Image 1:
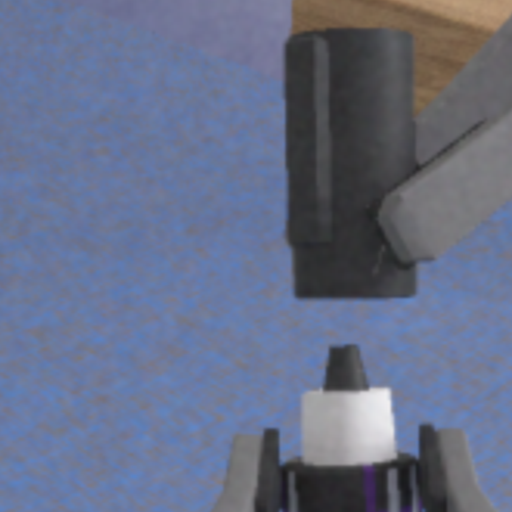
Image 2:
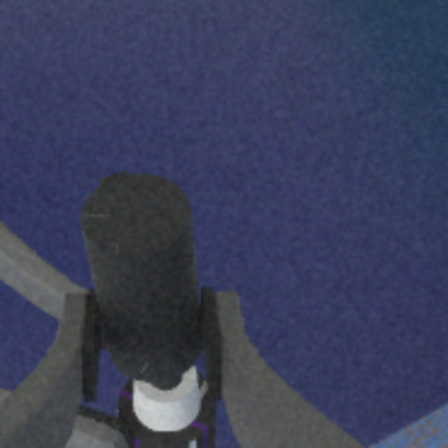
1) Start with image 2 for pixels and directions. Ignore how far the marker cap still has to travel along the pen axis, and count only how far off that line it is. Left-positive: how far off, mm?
1.3 mm

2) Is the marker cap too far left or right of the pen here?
left

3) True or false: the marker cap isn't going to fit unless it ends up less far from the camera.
False

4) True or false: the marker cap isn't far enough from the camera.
True

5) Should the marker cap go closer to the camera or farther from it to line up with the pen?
Farther

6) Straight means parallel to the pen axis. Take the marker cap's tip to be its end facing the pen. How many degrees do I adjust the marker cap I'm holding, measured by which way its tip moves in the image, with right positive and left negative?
-3°
